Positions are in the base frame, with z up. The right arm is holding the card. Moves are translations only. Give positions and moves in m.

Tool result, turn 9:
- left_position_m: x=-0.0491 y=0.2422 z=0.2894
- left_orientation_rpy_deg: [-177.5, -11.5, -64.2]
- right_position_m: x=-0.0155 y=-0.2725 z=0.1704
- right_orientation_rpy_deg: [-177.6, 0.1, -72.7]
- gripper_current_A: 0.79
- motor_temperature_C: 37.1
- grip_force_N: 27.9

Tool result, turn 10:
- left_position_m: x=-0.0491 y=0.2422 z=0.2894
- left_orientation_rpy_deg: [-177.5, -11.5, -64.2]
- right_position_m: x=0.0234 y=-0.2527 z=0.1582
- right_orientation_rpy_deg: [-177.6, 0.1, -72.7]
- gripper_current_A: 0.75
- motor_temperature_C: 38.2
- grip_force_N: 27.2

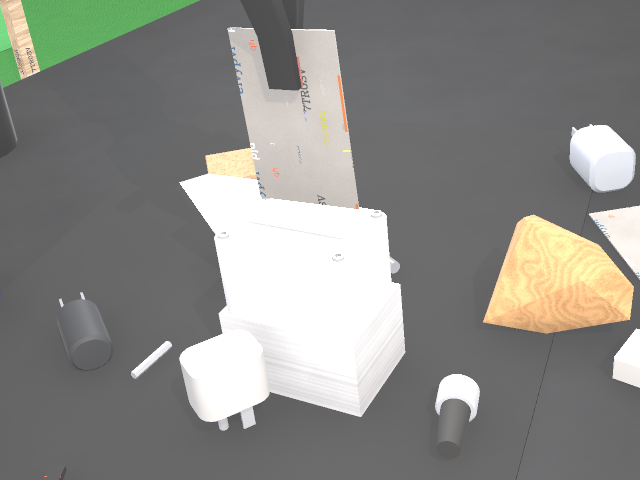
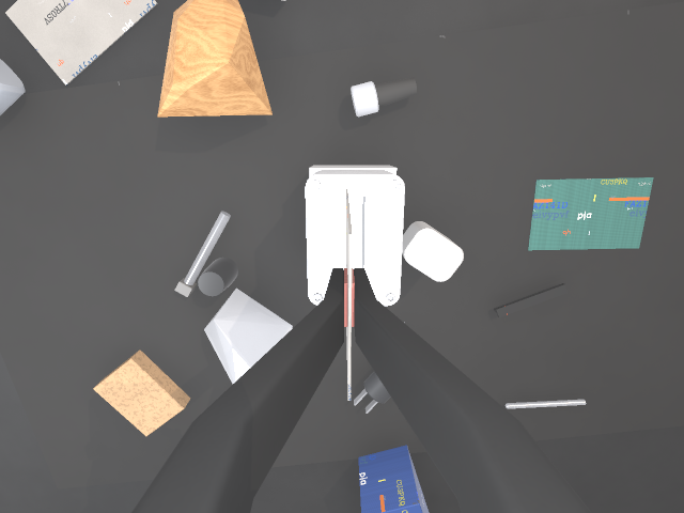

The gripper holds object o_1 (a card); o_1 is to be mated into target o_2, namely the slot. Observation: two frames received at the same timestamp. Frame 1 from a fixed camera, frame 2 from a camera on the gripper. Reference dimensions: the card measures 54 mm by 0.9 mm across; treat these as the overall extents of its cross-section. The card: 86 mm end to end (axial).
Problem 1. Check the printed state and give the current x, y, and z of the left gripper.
x=-0.0491 y=0.2422 z=0.2894
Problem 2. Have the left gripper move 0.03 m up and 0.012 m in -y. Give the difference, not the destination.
x=0.0000 y=-0.0120 z=0.0300
